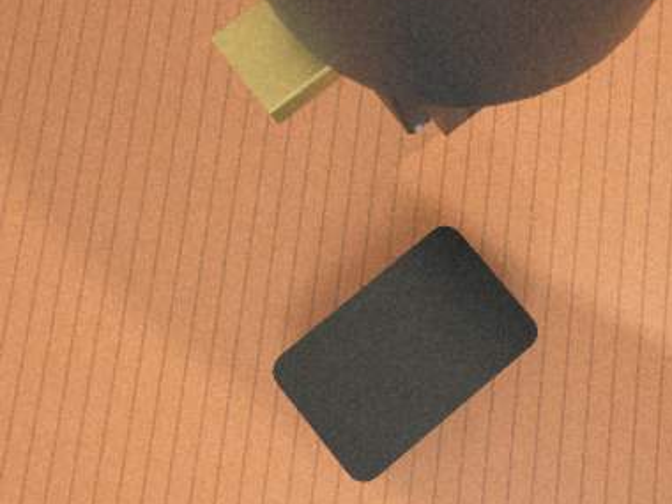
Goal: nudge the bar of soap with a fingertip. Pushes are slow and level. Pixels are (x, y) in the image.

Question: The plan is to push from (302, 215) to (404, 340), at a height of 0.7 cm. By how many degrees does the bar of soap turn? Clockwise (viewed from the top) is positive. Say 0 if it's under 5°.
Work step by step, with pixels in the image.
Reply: In the image, it goes mostly down.
The center of mass is at (408, 349).
The push's line passes through the center of mass.
Pushing down, through the center of mass, slides it with almost no turn.
Answer: 0
